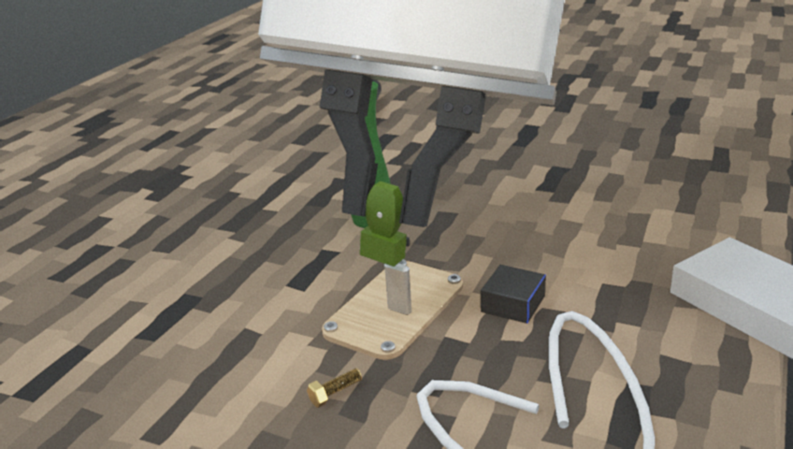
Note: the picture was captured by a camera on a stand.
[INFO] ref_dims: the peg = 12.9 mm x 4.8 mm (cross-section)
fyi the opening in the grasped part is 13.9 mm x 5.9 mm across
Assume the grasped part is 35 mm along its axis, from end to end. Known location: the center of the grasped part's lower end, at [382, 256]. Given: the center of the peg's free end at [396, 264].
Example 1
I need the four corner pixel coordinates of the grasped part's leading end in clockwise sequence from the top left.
[358, 255], [370, 246], [405, 257], [394, 267]

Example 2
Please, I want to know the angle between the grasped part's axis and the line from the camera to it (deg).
59.7

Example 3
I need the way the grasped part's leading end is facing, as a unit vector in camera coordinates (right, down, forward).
[-0.06, 0.88, 0.47]

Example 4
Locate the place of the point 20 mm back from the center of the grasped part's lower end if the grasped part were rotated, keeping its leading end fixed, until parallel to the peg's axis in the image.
[379, 217]

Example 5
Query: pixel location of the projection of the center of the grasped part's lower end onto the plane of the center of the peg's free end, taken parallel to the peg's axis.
[383, 275]

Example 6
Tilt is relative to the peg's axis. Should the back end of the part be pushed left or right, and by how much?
Left, 6.6°

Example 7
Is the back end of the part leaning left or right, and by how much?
Right, 6.6°

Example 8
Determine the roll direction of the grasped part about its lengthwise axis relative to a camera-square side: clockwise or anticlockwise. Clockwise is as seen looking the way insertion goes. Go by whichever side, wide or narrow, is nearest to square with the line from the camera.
Clockwise

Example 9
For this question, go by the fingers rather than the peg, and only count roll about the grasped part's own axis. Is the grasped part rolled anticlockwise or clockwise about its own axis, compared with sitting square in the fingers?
Clockwise

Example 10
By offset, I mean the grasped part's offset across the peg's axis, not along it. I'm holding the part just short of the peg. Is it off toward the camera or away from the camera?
It's off toward the camera.

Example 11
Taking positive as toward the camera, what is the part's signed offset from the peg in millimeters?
+8.9 mm

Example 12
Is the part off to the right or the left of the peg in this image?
The left

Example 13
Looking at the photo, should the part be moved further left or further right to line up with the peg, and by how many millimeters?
Further right, 6.4 mm

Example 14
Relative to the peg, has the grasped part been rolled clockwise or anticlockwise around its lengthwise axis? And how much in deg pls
2.2 degrees anticlockwise
